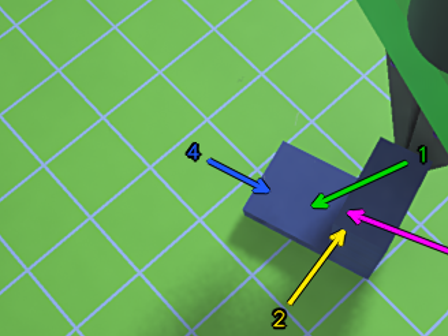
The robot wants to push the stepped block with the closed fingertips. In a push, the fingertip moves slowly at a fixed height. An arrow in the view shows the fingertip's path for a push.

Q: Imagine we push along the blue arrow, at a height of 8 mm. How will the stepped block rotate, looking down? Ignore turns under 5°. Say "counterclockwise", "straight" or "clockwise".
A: straight
